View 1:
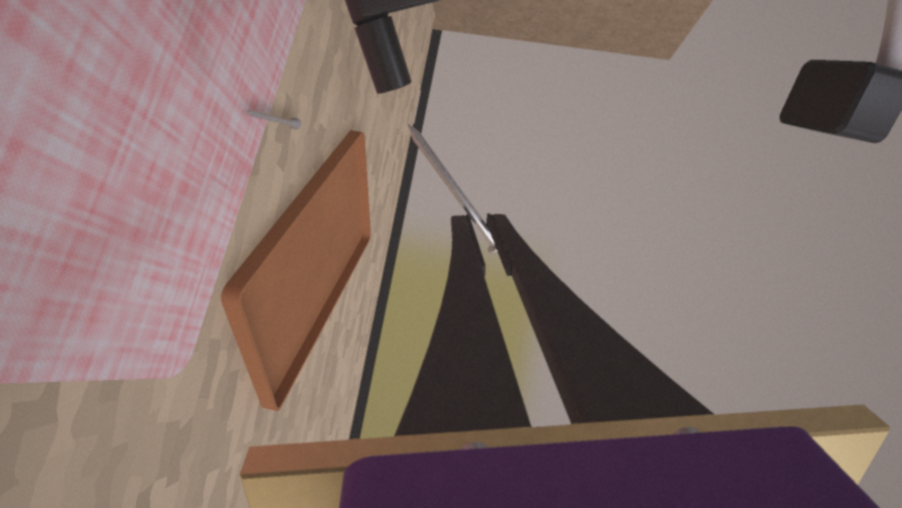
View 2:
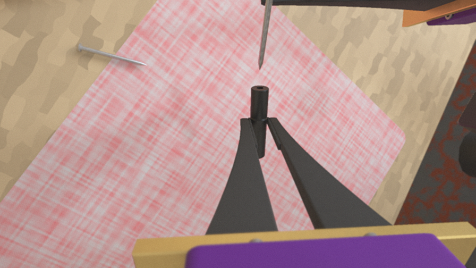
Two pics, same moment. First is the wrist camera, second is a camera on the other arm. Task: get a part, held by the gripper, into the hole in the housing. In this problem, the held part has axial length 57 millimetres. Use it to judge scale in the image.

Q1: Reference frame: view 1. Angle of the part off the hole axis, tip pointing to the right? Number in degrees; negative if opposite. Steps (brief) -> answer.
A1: Tip at (407, 124)
50 mm back along its center line: (487, 233)
If it were straight, that would be at (448, 249)
The difference has a component of 41.4 px to the right
At about 2.58 px/mm, that's 41.4 / 2.58 = 16.0 mm
Its back end leans asin(16.0 / 50) = 19° that way, so its tip points to the left
So: -19
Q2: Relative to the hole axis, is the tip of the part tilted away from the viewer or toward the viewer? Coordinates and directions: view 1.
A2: away
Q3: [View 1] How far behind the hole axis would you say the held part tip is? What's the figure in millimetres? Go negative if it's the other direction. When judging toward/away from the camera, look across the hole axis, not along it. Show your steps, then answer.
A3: View 1: tip at (407, 124), hole at (394, 88)
View 2: tip at (259, 69), hole at (260, 87)
Let g be the gap along the axis, d the offset away from view 1's camera, and s the offset to the right in view 1
s ≈ 0.5 mm
In view 1 it looks 12.3 mm out along the axis: 1.0 g - 0.08 d = 12.3
In view 2 it looks -0.8 mm across the axis (right is positive): -1.0 d + 0.09 s = -0.8
Solving: g = 12.4 mm, d = 0.8 mm
So: 0.8
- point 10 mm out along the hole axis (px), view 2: (260, 73)
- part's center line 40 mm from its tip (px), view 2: (268, 4)
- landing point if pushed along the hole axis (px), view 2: (258, 88)
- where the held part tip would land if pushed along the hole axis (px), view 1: (395, 87)
